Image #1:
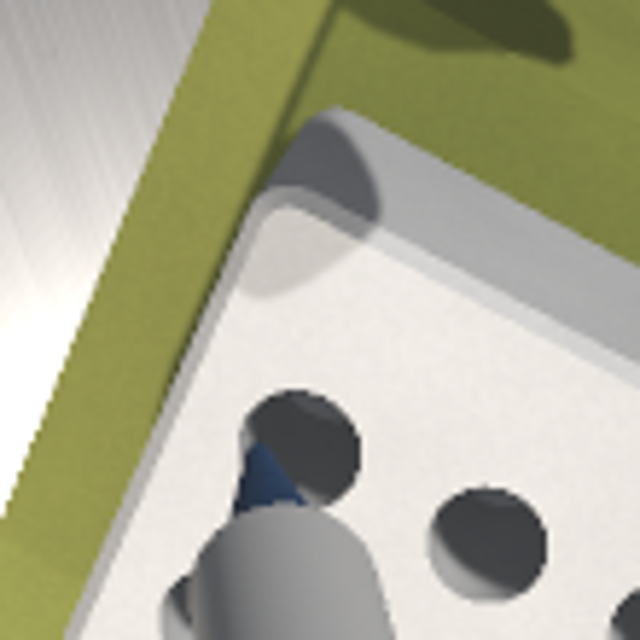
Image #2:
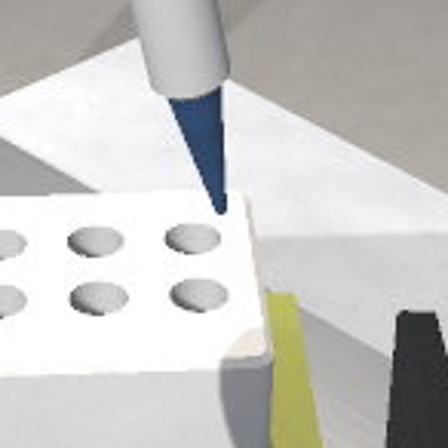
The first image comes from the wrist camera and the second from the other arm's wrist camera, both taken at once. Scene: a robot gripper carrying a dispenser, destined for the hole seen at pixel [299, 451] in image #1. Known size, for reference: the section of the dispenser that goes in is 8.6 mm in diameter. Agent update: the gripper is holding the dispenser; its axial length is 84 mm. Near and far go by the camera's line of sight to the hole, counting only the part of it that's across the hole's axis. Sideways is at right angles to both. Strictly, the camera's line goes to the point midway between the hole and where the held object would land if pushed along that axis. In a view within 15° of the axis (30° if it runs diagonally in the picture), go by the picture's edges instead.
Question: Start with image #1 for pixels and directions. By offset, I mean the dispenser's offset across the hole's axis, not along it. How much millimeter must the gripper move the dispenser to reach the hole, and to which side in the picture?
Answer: 3 mm to the right

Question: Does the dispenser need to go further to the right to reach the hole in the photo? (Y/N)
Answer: Y

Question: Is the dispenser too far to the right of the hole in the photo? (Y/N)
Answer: N

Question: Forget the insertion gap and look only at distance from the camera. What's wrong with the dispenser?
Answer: Too close to the camera.

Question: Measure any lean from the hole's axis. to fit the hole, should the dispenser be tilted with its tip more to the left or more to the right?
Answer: right

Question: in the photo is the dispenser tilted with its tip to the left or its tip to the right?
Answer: left

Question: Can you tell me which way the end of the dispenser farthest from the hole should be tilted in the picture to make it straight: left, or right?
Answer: Left
